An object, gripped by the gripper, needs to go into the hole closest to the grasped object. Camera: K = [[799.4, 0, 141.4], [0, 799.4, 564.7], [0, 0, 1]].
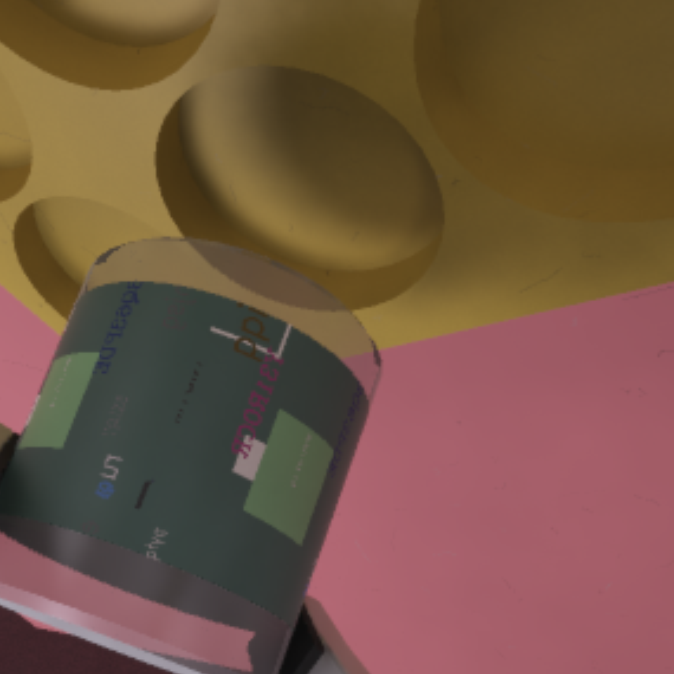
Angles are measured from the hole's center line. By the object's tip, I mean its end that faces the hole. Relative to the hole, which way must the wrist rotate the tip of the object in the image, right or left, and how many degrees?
Right, 4.9 degrees

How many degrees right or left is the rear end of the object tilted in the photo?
4.9° right.

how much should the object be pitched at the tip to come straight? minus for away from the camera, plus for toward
-7.4°

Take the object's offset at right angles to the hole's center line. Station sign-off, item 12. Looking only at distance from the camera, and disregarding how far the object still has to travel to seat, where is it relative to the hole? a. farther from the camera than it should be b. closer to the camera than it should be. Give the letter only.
a

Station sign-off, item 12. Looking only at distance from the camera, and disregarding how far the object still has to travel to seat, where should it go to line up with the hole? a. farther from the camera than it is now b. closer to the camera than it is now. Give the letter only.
b
